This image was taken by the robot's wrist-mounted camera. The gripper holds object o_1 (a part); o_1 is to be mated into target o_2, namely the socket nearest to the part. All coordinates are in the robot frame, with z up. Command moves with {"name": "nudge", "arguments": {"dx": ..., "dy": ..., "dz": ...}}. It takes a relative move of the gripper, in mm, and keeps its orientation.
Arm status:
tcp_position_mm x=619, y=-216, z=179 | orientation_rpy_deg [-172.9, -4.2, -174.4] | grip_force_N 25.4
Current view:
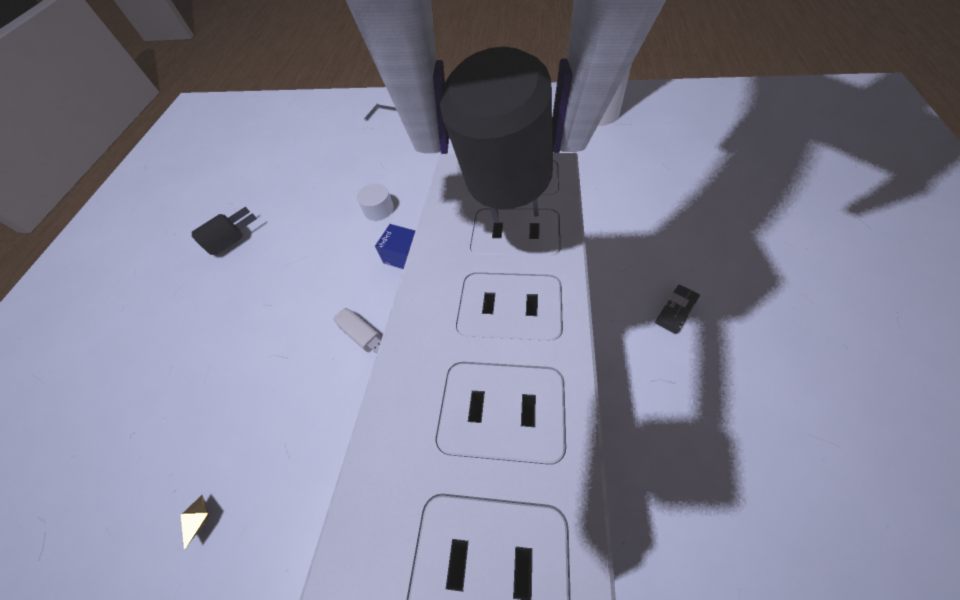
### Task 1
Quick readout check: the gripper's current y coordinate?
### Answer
-216
